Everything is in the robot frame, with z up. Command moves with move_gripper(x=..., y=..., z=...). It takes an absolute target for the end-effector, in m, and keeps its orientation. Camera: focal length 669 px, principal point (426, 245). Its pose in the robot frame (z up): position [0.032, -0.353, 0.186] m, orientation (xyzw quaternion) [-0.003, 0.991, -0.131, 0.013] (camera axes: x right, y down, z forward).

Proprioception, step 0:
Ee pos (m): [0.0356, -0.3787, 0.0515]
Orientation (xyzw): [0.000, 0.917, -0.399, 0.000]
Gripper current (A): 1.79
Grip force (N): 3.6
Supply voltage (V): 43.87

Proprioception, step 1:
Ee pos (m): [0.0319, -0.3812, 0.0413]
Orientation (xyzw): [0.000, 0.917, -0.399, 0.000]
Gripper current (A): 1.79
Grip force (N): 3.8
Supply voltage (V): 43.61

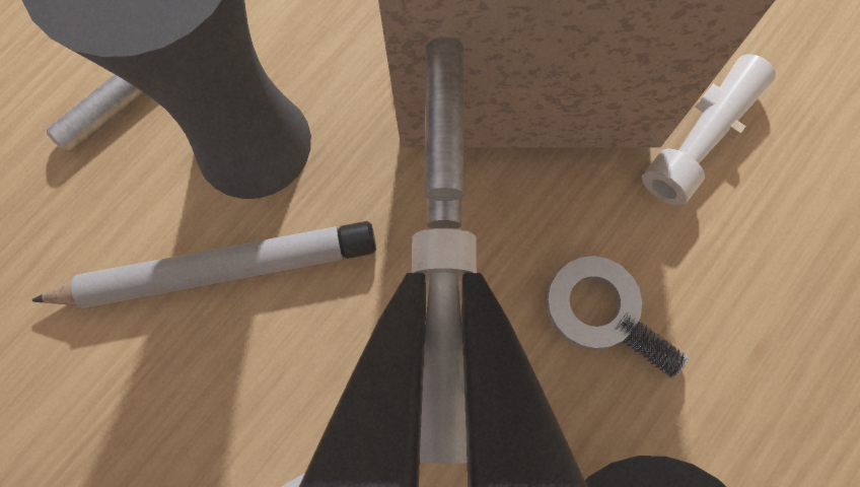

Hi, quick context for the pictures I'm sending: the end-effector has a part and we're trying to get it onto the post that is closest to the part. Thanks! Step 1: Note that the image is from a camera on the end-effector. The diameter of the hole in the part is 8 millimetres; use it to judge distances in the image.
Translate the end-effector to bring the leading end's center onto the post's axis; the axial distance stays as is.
move_gripper(x=0.0319, y=-0.3812, z=0.0413)
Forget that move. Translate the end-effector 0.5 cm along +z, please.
move_gripper(x=0.0319, y=-0.3812, z=0.0463)
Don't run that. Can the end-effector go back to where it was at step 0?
move_gripper(x=0.0356, y=-0.3787, z=0.0515)
